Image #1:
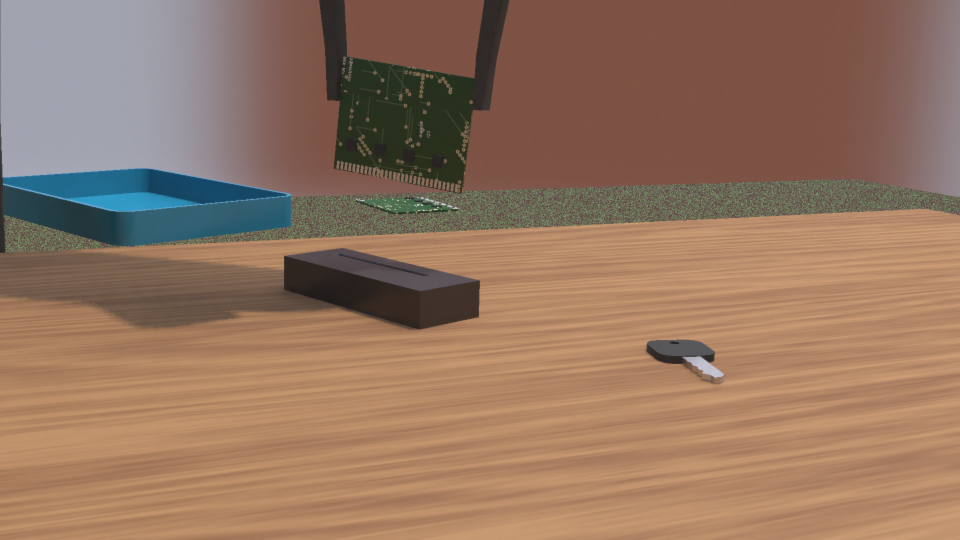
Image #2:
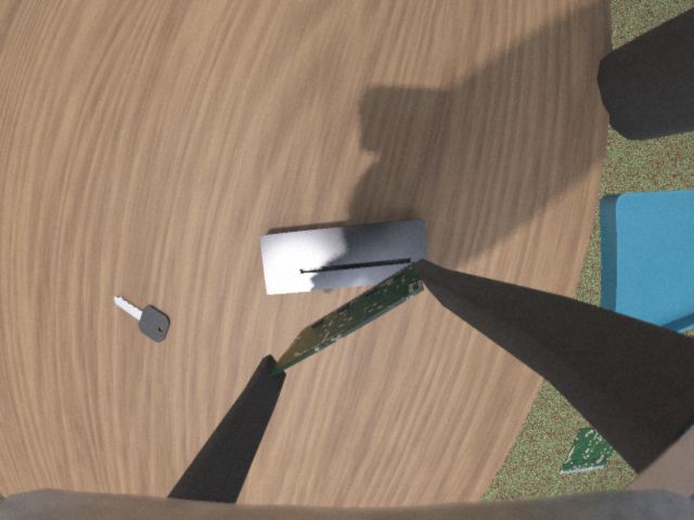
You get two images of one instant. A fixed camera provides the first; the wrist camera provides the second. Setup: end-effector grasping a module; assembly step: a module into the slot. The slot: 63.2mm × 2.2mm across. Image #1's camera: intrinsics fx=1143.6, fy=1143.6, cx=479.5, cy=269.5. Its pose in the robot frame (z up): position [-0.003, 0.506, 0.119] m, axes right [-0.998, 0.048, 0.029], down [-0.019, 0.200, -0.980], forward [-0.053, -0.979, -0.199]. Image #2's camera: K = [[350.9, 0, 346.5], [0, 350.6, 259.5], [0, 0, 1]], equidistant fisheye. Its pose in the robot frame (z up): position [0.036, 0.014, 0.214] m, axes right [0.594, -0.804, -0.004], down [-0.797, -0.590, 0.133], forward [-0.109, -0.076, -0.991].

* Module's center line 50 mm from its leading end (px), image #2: [340, 335]
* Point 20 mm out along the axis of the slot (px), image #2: [356, 271]
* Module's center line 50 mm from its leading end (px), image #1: [409, 70]
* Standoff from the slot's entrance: 37.6 mm

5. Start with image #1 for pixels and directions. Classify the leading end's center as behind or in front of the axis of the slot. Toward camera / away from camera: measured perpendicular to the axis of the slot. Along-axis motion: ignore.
Behind

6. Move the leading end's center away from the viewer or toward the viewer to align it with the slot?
Toward
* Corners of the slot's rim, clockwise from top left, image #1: [335, 254], [339, 253], [427, 275], [423, 275]
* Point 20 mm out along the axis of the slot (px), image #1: [380, 220]
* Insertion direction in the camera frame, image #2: [0.00, -0.13, 0.99]
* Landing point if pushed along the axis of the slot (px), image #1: [395, 262]

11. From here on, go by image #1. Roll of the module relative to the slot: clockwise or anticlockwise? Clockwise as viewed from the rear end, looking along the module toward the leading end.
Anticlockwise

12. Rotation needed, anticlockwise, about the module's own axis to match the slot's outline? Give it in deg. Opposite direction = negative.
-28
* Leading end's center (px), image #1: [397, 180]
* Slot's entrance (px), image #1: [379, 264]

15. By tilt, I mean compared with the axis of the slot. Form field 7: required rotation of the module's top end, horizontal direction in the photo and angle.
Left, 5°

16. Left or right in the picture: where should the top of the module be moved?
Left
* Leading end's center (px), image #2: [357, 297]
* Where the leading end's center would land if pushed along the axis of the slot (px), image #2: [355, 282]

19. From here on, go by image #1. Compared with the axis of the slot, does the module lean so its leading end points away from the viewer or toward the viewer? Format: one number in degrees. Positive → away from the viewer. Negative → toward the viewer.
+6

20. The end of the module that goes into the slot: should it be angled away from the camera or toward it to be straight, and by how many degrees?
Toward the camera, 6°
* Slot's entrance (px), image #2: [355, 266]
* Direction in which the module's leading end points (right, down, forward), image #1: [-0.13, 0.95, 0.29]
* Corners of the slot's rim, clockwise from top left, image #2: [301, 269], [409, 258], [409, 262], [301, 273]
